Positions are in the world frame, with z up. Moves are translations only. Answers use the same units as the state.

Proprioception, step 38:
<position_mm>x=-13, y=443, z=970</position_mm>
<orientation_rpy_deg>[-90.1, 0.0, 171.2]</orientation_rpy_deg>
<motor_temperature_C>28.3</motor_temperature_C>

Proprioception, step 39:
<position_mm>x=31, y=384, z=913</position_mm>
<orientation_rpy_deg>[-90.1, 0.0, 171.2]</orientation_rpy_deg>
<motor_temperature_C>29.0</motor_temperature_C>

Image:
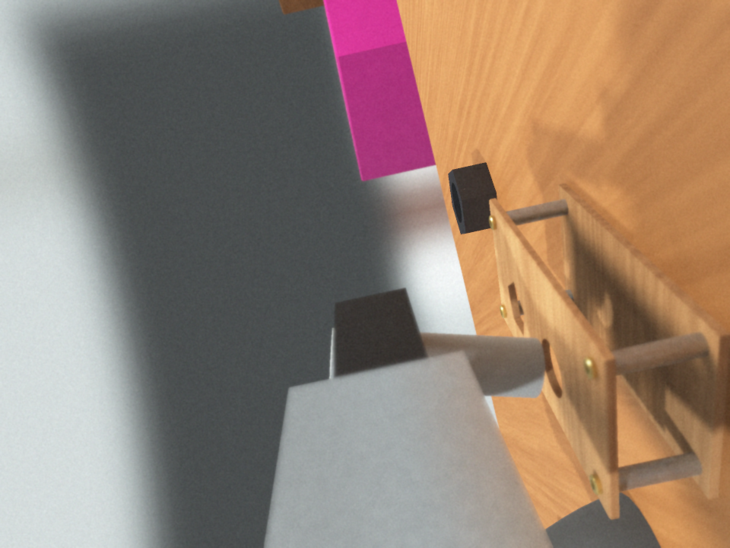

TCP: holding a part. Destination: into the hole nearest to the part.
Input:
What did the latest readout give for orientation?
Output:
[-90.1, 0.0, 171.2]
